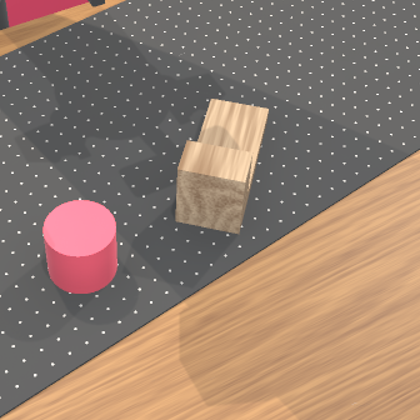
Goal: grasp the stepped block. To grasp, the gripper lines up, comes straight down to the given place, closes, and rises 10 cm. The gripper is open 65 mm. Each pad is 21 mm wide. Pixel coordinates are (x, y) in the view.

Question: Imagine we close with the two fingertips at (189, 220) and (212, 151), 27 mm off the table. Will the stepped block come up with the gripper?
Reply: Yes
